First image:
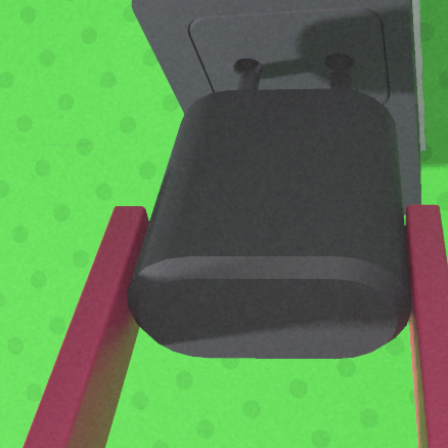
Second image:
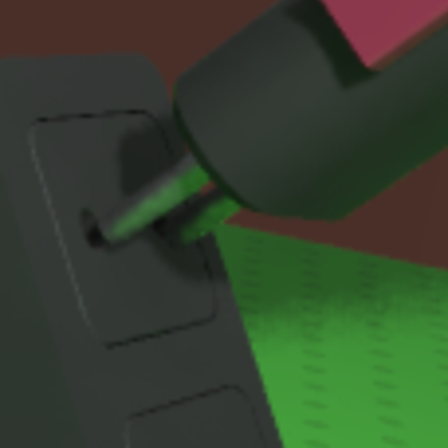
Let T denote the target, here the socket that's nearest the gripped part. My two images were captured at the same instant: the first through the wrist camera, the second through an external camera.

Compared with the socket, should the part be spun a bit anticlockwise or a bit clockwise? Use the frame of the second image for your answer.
anticlockwise
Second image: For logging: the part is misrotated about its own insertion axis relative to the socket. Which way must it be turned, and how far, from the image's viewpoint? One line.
counterclockwise 5.5 degrees
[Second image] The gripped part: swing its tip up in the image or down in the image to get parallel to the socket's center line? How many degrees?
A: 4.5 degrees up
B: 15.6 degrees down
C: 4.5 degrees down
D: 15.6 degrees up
D
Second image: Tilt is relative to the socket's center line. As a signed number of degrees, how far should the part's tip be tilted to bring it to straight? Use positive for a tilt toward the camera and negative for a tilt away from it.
-5.1°
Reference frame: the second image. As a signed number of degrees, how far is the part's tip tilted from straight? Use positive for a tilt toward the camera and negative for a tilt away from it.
+5.1°
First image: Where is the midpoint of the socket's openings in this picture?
(293, 66)
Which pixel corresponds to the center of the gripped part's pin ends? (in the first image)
(295, 76)
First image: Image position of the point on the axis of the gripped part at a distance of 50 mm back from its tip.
(274, 256)
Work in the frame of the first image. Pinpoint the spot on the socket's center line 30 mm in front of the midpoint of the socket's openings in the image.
(279, 190)
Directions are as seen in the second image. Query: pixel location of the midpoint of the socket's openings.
(127, 223)
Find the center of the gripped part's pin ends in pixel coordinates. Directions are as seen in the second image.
(138, 236)
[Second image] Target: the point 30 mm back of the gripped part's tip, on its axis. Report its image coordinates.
(318, 108)
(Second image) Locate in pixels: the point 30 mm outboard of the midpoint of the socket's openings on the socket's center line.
(329, 154)
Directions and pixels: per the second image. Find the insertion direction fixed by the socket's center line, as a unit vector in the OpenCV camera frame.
[-0.75, 0.32, 0.58]
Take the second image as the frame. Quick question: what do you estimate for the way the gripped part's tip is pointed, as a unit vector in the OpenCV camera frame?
[-0.68, 0.57, 0.46]
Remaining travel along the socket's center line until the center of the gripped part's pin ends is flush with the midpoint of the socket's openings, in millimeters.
1 mm
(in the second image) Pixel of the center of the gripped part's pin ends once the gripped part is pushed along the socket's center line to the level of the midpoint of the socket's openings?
(132, 238)
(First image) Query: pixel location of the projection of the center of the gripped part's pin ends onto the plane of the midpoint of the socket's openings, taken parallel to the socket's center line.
(295, 73)
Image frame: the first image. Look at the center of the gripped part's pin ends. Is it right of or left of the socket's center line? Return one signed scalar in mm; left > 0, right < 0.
-1
